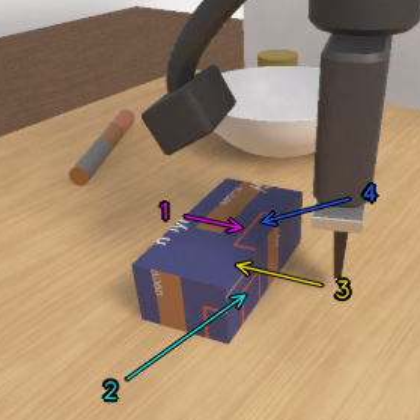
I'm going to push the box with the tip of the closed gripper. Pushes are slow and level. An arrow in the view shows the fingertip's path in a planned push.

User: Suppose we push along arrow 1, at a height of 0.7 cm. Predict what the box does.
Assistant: It slides, and turns clockwise by about 15° (seen from above).

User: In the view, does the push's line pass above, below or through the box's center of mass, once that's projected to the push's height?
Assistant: Above it

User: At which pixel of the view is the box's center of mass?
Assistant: [227, 251]

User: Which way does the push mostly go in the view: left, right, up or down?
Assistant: right
